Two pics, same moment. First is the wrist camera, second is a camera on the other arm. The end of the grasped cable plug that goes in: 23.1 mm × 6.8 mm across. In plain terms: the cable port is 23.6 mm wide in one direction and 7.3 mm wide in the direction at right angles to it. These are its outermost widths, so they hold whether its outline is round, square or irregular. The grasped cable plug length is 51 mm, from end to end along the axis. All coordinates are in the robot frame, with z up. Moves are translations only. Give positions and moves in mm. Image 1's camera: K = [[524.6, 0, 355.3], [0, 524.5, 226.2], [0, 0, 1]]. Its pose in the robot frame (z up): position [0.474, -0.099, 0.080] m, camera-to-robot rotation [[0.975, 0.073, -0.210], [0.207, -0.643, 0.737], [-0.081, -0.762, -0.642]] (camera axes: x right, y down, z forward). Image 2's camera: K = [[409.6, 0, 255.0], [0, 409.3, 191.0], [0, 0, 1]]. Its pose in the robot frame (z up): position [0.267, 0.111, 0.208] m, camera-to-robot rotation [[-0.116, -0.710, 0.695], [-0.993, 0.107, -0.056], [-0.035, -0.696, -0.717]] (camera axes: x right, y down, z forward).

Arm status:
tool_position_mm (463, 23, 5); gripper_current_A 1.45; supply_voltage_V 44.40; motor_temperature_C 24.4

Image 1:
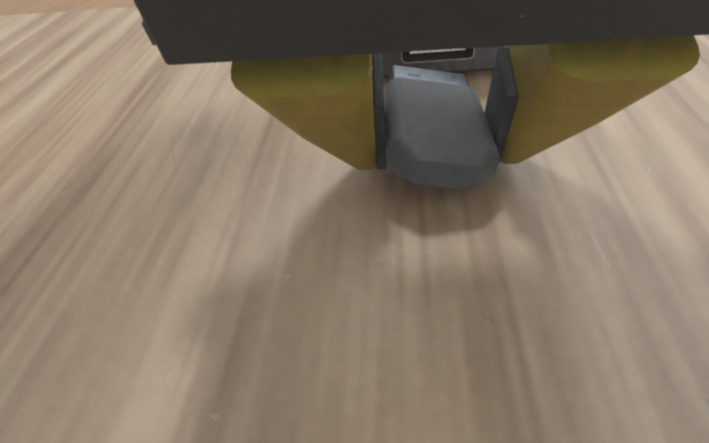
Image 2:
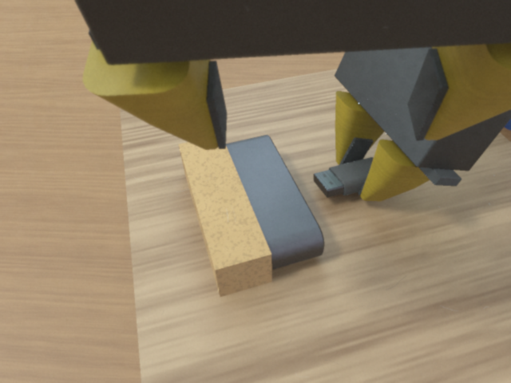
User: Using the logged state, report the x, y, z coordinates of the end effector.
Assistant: (463, 23, 5)
